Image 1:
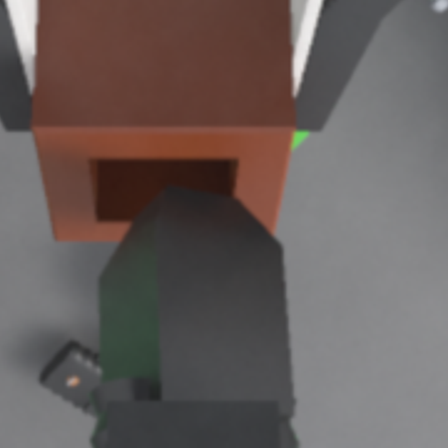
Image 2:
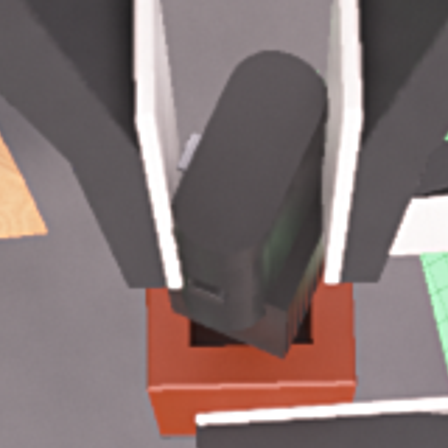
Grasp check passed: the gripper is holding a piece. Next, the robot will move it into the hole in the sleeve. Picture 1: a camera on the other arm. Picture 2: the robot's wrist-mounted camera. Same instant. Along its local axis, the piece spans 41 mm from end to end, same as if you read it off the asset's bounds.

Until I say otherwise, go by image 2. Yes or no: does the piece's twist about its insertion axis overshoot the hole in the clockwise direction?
Yes
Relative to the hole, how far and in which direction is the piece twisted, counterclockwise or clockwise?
It's twisted 25° clockwise.
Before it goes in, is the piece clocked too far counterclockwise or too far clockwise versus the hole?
clockwise
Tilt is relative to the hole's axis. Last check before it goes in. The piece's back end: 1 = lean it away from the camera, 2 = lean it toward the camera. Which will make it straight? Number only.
1
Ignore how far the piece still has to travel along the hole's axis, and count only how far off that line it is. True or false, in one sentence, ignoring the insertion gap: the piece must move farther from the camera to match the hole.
True, it must move farther from the camera.
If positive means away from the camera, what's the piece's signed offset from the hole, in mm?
-2.2 mm
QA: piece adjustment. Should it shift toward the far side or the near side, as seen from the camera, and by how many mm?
Far side, 2.2 mm
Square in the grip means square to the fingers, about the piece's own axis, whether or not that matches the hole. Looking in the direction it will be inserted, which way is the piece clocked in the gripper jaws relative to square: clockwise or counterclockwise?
Clockwise
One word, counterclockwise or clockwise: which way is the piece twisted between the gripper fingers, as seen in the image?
clockwise
